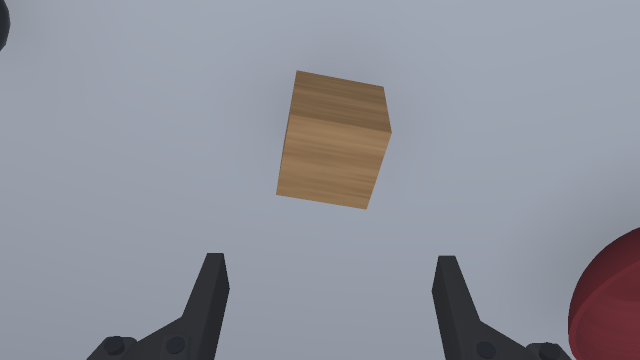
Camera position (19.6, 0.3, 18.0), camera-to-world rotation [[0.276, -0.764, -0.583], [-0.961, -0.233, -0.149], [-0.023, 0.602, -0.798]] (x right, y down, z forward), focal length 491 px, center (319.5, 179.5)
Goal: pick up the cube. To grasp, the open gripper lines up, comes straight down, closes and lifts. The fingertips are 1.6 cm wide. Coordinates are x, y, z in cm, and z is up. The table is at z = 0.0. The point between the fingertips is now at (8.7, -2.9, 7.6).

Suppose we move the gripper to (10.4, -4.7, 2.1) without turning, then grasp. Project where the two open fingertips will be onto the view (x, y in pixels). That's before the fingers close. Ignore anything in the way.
(305, 145) and (473, 146)

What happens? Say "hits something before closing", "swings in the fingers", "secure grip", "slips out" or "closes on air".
hits something before closing

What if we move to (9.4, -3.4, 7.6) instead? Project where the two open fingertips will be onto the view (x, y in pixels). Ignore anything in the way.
(245, 260) and (458, 263)

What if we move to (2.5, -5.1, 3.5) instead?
(266, 302) and (407, 304)

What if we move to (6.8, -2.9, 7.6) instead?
(217, 310) and (410, 312)

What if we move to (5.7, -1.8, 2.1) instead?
(212, 216) and (360, 217)

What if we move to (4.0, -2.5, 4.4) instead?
(211, 285) and (365, 287)

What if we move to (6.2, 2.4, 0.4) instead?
(126, 161) and (271, 162)

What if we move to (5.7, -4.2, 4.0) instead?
(261, 259) and (419, 261)

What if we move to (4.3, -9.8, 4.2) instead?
(378, 312) and (525, 314)
